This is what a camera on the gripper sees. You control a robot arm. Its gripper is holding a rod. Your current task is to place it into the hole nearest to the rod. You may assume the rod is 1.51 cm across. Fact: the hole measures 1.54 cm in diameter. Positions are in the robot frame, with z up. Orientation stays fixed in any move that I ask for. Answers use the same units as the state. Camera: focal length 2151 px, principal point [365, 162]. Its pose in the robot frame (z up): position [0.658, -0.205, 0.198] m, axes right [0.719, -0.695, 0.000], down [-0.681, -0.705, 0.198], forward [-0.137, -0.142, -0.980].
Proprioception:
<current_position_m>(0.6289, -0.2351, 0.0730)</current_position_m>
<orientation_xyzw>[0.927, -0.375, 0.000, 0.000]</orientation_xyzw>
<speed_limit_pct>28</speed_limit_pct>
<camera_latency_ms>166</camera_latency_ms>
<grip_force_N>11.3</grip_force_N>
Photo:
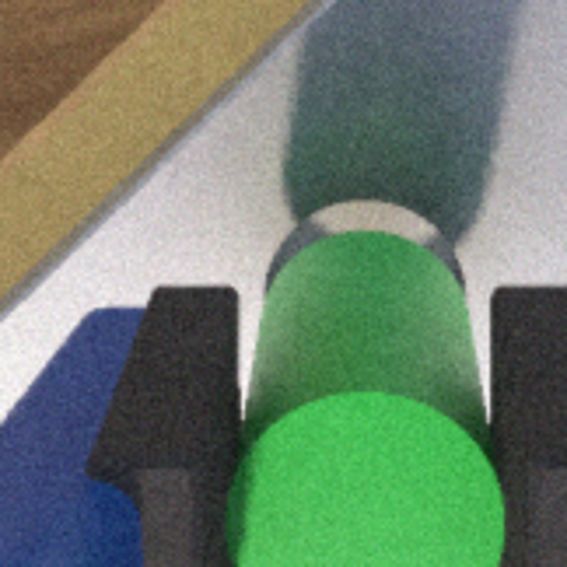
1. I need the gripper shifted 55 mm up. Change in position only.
(0.0000, 0.0000, 0.0550)
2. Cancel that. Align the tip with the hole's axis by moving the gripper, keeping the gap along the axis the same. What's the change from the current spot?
(0.0000, 0.0000, 0.0000)
